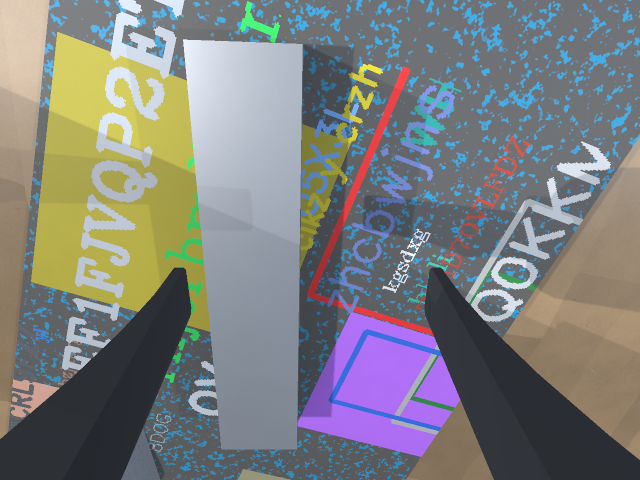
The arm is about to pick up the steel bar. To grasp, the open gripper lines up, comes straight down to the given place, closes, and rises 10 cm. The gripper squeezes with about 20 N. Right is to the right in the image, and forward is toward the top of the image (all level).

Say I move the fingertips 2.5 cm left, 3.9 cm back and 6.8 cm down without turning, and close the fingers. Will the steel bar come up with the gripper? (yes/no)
yes

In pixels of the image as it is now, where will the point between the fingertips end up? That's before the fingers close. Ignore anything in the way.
(254, 284)

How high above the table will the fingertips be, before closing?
0.8 cm

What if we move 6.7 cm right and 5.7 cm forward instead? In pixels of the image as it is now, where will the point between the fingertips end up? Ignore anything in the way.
(631, 47)

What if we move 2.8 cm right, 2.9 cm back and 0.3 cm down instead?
(403, 365)

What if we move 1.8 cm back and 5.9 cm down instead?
(309, 251)

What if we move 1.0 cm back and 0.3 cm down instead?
(309, 312)
